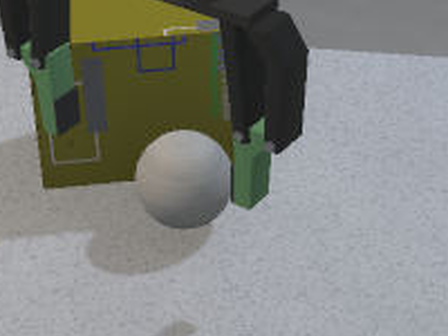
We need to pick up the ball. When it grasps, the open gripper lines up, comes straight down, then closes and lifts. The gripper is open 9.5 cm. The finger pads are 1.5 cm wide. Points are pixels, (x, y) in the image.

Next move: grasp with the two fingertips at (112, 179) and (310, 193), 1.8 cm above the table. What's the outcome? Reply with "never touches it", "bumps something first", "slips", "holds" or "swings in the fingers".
holds
